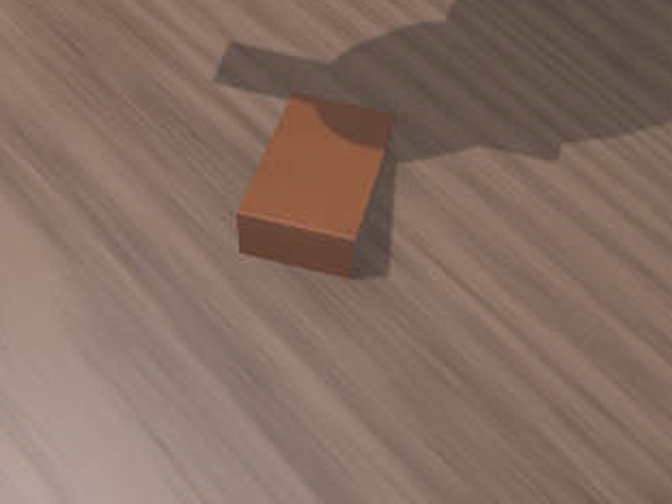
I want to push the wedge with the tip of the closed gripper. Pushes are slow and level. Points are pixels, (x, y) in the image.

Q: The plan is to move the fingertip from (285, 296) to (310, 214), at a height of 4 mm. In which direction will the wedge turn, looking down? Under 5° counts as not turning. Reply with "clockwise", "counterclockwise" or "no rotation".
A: no rotation
